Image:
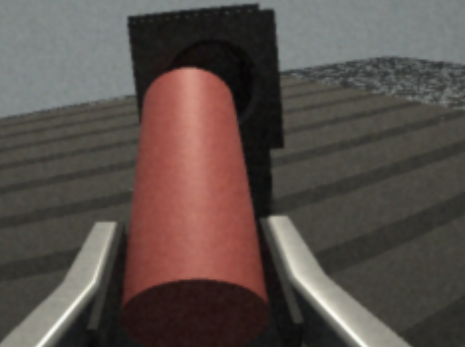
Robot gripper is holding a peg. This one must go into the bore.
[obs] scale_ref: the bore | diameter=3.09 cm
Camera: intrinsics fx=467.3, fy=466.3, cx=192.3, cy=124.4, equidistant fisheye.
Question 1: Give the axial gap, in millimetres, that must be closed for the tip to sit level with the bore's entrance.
Hard to tell from nearly end-on: roughly 7 to 25 mm. A side view would help.
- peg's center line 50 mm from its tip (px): (191,222)
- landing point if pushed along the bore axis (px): (185,98)
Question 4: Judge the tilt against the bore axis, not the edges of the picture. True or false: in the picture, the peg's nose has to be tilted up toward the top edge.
False
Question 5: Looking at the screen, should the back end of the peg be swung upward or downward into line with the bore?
upward
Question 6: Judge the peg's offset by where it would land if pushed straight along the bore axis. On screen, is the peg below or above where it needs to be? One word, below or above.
below
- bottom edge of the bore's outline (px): (212,129)
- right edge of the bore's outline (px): (254,87)
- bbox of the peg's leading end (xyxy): [143, 68, 233, 144]
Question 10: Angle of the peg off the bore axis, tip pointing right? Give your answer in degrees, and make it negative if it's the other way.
1.8
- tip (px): (188,108)
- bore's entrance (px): (212,87)
